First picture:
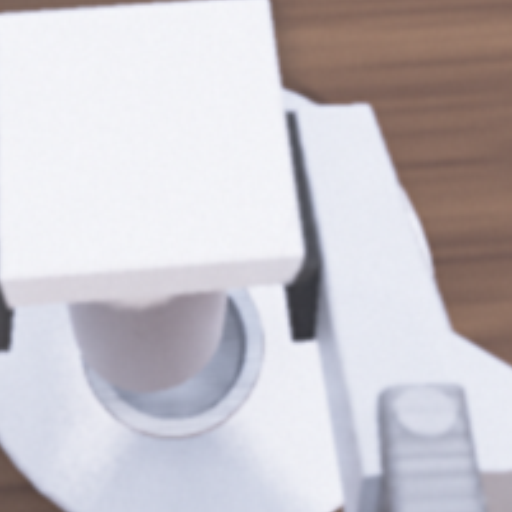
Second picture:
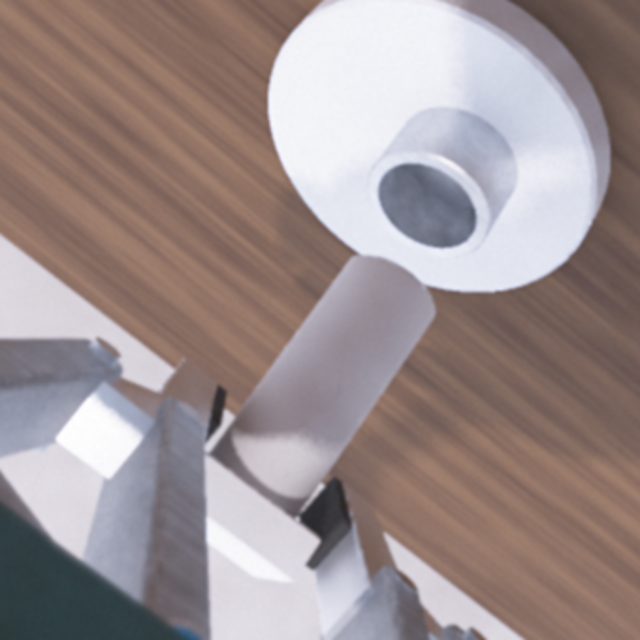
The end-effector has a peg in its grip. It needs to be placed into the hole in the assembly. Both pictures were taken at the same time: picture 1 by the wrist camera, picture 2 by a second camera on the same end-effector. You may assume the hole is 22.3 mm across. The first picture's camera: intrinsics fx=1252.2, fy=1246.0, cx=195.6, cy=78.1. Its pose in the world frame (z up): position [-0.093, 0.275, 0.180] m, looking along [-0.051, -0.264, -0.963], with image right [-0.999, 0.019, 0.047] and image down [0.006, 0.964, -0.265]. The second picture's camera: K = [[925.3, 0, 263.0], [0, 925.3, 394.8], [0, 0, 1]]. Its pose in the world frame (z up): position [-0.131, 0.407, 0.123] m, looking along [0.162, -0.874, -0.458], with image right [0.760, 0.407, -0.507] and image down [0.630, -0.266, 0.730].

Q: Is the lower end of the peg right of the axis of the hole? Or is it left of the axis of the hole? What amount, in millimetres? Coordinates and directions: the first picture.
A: Left, 4 mm
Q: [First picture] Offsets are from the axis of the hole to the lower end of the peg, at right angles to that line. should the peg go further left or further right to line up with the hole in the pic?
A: further right
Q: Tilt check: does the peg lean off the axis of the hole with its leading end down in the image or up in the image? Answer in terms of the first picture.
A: Down
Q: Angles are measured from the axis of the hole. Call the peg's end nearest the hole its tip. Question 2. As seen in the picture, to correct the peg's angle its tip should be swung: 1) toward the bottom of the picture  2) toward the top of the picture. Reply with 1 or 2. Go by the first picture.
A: 2
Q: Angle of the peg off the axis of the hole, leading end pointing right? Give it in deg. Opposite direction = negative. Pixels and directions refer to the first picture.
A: 1
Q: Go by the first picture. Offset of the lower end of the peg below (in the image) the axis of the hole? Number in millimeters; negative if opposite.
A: -2
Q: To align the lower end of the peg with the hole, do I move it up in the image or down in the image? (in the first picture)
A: Down
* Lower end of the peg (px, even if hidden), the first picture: [147, 319]
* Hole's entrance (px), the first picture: [172, 342]
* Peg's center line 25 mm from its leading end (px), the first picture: [145, 258]
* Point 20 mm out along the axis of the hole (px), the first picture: [176, 333]
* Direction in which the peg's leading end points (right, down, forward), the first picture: [-0.02, 0.46, 0.89]
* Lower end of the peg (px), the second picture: [394, 284]
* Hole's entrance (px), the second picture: [426, 207]
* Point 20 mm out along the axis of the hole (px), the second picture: [382, 272]
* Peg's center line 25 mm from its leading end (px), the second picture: [325, 382]
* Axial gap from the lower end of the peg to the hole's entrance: 19 mm
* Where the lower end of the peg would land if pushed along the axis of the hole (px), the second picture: [434, 223]
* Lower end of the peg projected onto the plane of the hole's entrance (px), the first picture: [146, 329]
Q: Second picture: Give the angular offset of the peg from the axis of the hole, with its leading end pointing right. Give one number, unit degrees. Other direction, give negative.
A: 2
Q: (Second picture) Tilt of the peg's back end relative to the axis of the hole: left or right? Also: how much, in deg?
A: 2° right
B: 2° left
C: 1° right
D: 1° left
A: B
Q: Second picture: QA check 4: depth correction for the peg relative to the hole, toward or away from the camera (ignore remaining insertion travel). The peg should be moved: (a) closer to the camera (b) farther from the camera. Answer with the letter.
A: a
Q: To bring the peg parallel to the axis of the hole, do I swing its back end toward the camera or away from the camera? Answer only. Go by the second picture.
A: Toward
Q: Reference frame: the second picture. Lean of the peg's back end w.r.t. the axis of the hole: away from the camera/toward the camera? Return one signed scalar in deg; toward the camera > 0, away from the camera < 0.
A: -12
